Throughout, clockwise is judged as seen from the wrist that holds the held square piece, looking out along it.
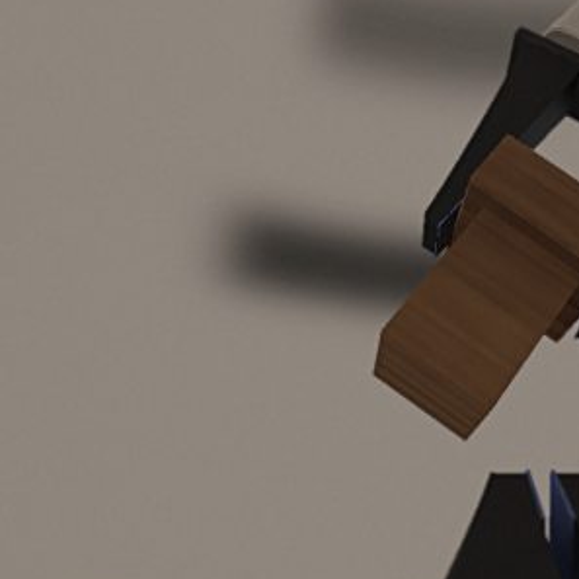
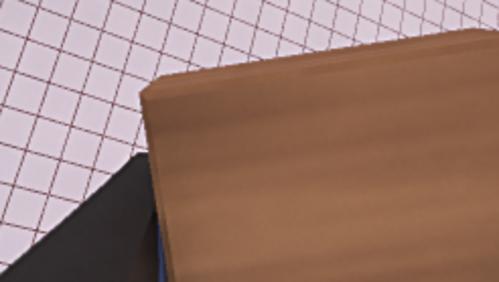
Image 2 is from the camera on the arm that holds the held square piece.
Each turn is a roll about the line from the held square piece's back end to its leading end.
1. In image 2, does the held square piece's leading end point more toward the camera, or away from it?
away
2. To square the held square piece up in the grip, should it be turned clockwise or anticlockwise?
clockwise
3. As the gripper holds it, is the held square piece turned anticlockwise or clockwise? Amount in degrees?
9° anticlockwise
